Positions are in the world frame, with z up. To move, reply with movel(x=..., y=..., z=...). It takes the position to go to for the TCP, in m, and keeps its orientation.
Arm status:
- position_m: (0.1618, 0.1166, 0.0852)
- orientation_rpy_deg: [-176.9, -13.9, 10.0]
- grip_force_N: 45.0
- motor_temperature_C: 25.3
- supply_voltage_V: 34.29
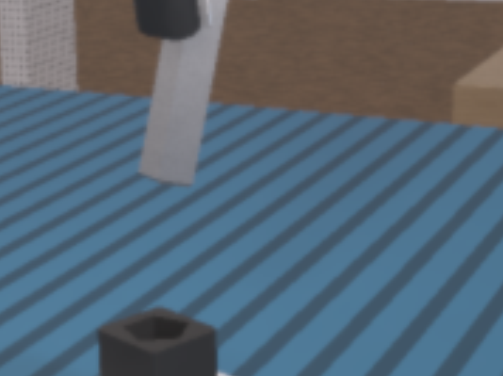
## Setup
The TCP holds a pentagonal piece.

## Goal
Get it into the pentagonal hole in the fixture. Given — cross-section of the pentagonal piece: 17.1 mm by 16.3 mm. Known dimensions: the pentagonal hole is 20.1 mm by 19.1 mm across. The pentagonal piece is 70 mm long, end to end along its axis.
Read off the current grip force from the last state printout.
45.0 N
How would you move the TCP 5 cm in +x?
movel(x=0.2118, y=0.1166, z=0.0852)
